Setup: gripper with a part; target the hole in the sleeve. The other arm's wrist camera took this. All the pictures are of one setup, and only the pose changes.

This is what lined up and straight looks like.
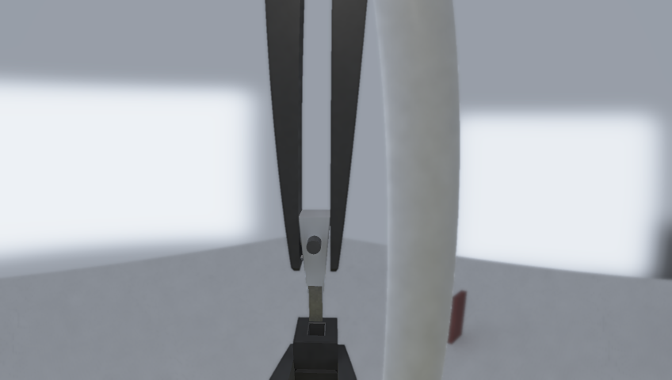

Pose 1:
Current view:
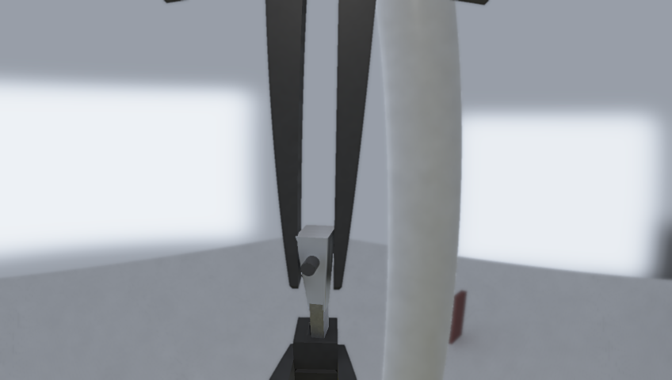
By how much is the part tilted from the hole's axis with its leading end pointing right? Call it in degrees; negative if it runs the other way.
2

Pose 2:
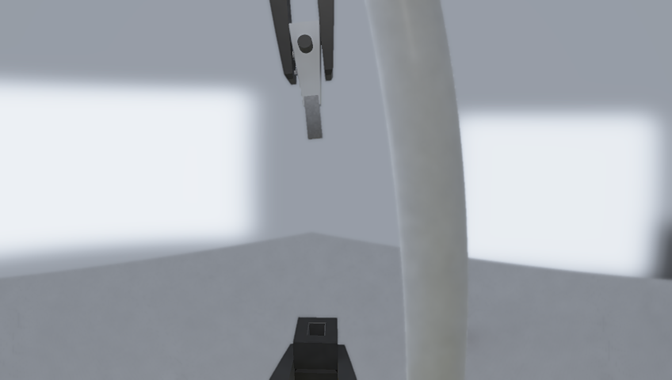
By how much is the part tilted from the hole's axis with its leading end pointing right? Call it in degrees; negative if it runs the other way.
6

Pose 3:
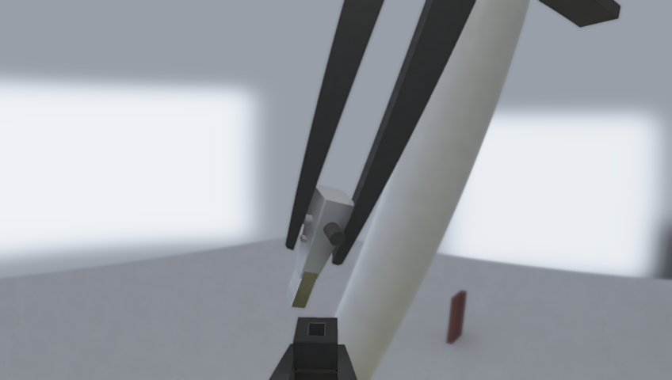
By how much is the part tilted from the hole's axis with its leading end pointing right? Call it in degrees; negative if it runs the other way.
-19

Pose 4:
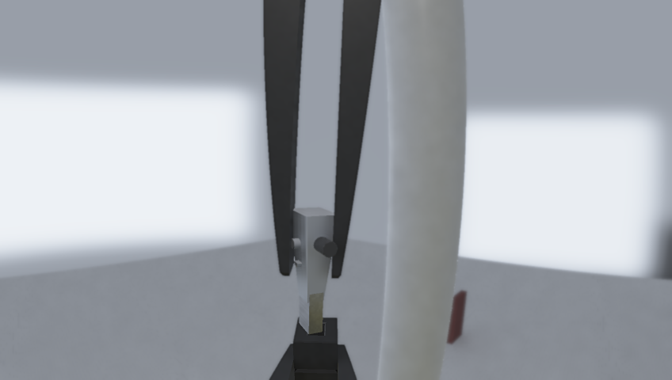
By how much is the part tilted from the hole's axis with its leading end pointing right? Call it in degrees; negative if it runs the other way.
-2

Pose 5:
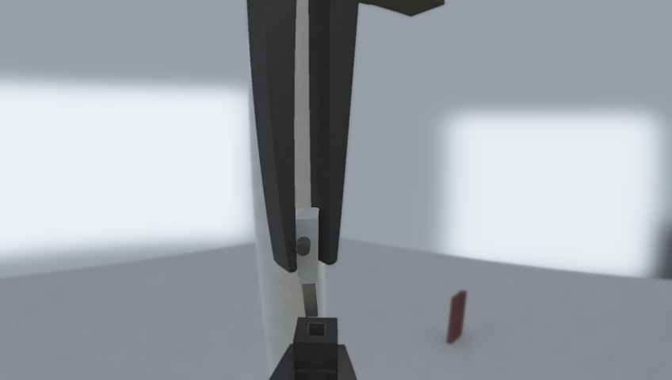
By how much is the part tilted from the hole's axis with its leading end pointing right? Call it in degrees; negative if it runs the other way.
4

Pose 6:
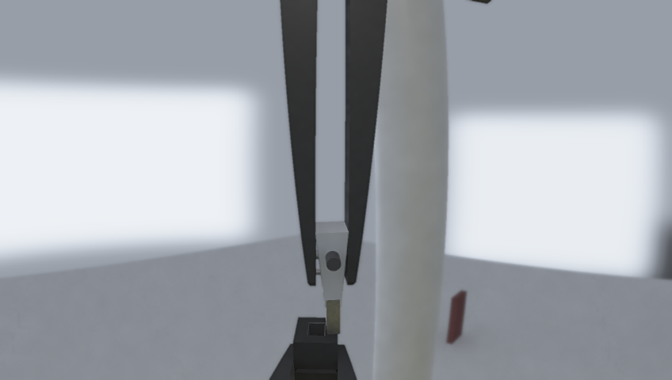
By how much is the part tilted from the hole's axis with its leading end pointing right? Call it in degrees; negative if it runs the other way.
1

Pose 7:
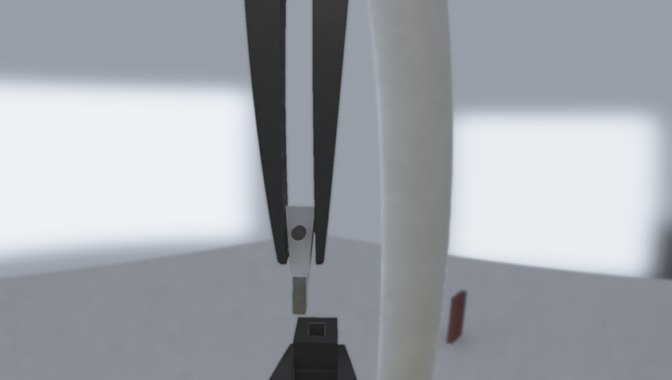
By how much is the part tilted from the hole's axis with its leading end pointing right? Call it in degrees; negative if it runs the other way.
-2
